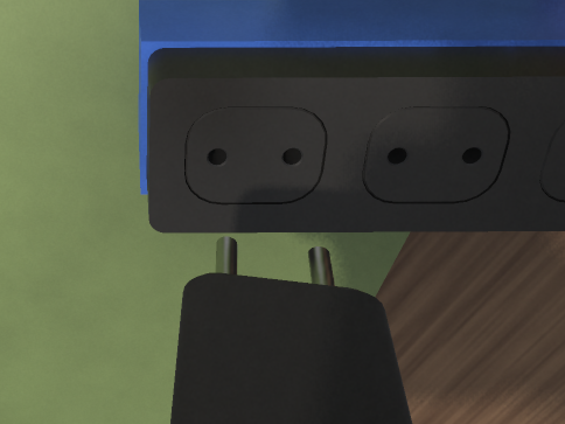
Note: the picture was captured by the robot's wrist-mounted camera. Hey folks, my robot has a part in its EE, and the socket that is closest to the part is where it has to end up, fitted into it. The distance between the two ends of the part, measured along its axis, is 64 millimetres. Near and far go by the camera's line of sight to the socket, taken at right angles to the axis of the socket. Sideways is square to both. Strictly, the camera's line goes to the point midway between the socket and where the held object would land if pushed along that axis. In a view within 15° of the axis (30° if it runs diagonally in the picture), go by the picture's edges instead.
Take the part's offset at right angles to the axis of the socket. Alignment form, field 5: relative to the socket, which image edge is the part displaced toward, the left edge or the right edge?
Left edge
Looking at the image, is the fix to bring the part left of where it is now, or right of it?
The fix is to bring it right.
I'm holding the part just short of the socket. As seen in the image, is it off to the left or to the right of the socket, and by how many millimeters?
To the left, 3.1 mm
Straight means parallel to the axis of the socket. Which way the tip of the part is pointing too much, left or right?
It points too much to the right.
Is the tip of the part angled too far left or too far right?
Too far right
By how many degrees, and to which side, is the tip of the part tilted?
12° to the right
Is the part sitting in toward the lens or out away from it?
out
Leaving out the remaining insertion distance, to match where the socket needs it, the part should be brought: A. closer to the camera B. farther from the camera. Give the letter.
A
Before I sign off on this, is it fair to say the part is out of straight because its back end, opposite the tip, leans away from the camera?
Yes
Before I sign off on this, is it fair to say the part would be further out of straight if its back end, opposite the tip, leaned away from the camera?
Yes
